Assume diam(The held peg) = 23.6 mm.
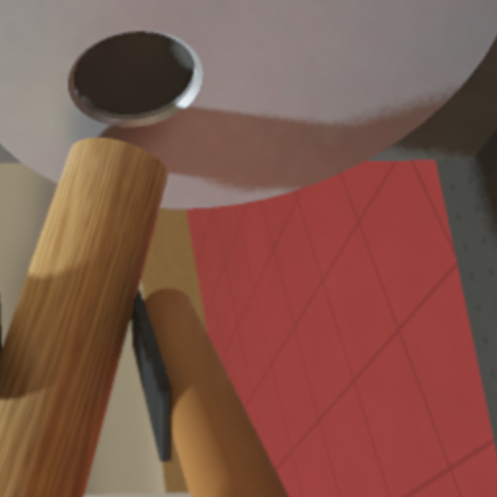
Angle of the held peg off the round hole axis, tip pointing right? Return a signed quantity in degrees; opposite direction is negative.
+20
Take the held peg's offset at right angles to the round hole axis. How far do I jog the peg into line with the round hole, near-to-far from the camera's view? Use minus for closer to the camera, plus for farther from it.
-18.6 mm
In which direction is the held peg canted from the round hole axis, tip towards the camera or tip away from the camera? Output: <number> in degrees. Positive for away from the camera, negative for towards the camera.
-9
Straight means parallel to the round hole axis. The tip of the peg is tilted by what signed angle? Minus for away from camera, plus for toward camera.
+9°
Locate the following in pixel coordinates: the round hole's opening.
x=134, y=82
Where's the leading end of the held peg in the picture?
x=118, y=165
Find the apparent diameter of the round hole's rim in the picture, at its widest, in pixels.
124
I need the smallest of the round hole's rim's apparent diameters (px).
87
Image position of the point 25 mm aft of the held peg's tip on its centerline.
x=88, y=263
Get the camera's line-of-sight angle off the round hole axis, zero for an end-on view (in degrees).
45
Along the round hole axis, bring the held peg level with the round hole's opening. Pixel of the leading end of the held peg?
x=116, y=139
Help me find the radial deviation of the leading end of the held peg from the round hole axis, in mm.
19.4
